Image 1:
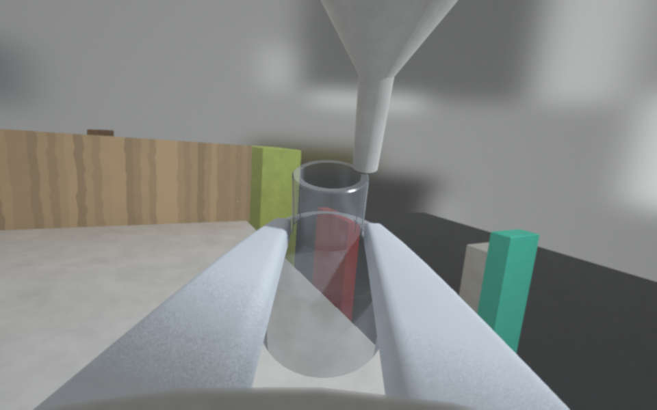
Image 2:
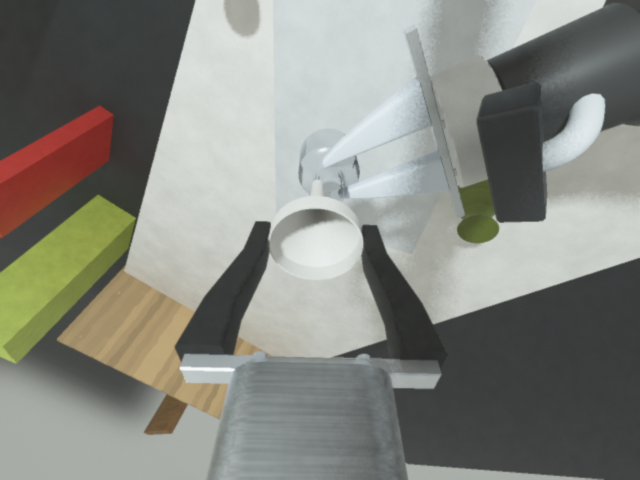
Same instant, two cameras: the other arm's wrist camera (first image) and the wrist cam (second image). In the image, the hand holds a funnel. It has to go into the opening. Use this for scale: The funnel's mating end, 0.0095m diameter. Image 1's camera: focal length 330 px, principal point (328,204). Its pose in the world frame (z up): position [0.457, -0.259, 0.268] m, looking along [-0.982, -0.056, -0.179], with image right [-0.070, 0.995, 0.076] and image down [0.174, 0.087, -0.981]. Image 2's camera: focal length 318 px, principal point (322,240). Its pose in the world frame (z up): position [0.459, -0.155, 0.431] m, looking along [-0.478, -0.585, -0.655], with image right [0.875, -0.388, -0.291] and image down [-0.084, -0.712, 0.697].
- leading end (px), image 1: (365,167)
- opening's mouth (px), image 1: (330,174)
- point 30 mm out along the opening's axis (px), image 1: (336,64)
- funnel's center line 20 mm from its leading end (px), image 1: (373,100)
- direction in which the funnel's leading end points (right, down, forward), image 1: [-0.06, 0.88, 0.48]
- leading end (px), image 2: (317,184)
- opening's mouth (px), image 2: (330,193)
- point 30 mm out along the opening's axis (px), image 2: (332,217)
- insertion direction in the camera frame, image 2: [-0.02, -0.63, 0.78]
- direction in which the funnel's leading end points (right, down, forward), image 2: [0.01, -0.63, 0.78]
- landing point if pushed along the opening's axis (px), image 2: (317,184)
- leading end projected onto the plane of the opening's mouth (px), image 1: (364,169)

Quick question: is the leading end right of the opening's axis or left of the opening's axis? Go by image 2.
left

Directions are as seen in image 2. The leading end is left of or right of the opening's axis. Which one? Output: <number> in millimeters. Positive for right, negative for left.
-8.6

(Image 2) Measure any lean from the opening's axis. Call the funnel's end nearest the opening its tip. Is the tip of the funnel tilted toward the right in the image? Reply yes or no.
yes

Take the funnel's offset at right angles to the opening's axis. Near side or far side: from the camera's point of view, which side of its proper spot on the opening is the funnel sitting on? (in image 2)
Near side

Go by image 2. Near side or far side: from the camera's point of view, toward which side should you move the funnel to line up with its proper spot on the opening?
Far side

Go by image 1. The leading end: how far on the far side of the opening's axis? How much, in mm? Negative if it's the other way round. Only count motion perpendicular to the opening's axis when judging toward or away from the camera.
5.5
